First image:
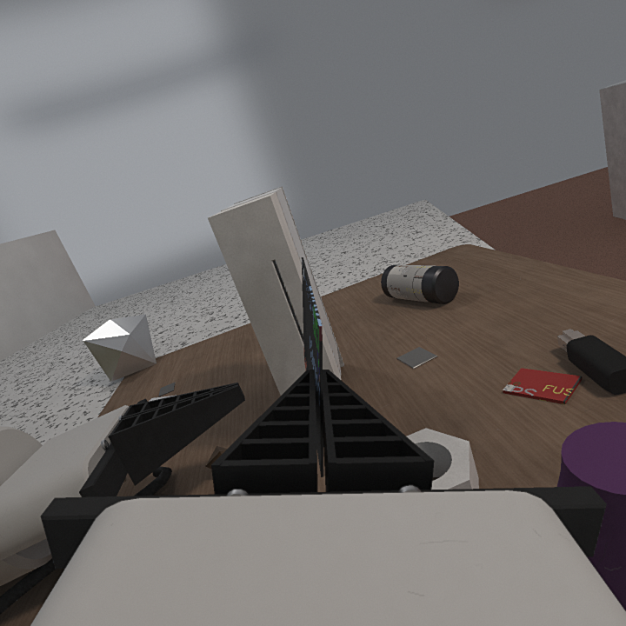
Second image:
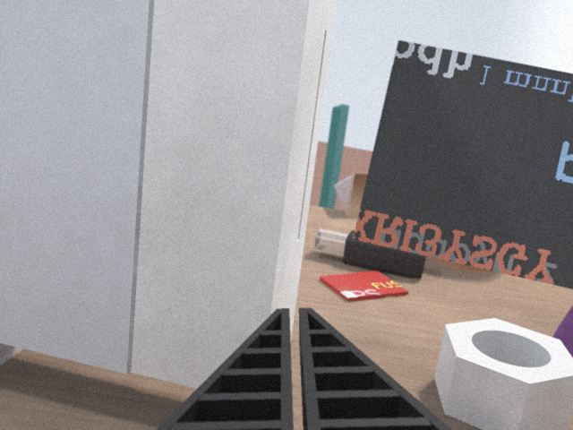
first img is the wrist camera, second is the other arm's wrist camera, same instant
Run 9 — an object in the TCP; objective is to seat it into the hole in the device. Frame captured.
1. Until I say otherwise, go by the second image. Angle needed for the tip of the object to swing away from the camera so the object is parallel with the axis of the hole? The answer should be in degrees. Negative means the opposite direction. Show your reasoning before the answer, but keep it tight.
If it were straight, the object would be seen about 85° from end-on
It's seen about 89° from end-on
Its tail end leans 89 - 85 = 4° farther from the camera, so its tip points closer to the camera
Answer: 4
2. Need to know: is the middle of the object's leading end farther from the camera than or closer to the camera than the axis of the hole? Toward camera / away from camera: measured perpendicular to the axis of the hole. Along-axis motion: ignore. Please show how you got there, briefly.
The second image: tip at [375, 139], hole at [311, 140]
The first image: tip at [303, 310], hole at [291, 308]
Let g be the gap along the axis, d the offset away from the second image's camera, and s the offset downward in the second image
s ≈ -2.9 mm
In the second image it looks 16.7 mm out along the axis: 0.98 g + 0.18 d = 16.7
In the first image it looks 6.2 mm across the axis (right is positive): 0.96 d + 0.28 s = 6.2
Solving: g = 15.7 mm, d = 7.3 mm
Answer: farther
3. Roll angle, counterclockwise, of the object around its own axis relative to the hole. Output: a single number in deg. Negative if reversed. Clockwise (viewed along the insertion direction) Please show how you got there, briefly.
Across its tip, its midline runs from [354, 234] to [396, 45]
Matched to the hole, that would run from [355, 229] to [396, 41]
So it's rolled about 18° clockwise
Answer: -18
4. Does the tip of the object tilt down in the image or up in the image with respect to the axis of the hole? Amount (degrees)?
3° up
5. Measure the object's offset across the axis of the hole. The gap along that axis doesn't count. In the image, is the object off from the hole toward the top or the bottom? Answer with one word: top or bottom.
top
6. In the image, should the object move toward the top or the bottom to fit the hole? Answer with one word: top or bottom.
bottom
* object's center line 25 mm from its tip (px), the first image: [307, 330]
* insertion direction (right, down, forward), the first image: [-0.01, -0.32, 0.95]
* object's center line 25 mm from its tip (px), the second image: [469, 159]
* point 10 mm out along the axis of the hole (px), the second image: [349, 146]
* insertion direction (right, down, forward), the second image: [-0.96, -0.18, 0.20]
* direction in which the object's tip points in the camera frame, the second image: [-0.97, -0.22, 0.12]
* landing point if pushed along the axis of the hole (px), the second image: [318, 130]
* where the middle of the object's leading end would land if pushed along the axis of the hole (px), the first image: [304, 301]
